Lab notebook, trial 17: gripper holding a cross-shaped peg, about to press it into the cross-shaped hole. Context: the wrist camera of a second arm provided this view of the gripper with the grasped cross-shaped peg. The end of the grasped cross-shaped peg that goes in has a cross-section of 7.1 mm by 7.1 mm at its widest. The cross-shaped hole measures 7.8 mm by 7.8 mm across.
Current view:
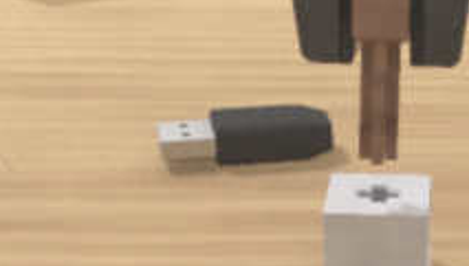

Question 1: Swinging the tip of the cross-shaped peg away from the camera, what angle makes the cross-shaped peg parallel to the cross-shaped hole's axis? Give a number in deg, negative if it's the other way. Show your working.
If it were straight, the cross-shaped peg would be seen about 68° from end-on
It's seen about 68° from end-on
Its rear end leans 68 - 68 = 0°
Answer: 0
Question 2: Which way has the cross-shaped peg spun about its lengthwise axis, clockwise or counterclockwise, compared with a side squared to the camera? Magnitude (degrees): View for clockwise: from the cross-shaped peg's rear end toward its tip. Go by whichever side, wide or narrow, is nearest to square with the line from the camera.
Clockwise, 3 degrees
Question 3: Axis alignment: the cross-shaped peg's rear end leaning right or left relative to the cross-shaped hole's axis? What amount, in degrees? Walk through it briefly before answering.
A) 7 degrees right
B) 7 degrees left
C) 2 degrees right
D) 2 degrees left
Tip at (378, 157)
20 mm back along its center line: (380, 55)
If it were straight, that would be at (376, 55)
The difference has a component of 4.1 px right
At about 5.56 px/mm, that's 4.1 / 5.56 = 0.7 mm
Its rear end leans asin(0.7 / 20) = 2° that way, so its tip points left
Answer: C
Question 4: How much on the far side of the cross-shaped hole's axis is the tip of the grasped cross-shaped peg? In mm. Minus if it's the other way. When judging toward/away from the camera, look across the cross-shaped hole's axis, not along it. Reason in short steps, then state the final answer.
Tip at (378, 157), cross-shaped hole at (378, 193)
Gap along the axis ≈ 8.8 mm
Pushed straight in, it lands at (378, 201)
Its miss has a component of 7.3 px closer to the camera
Scale that way ≈ 2.07 px/mm
Offset = 7.3 / 2.07 = 3.5 mm
Answer: -3.5
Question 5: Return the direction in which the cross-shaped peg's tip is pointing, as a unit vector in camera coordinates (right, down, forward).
[-0.08, 0.90, 0.44]
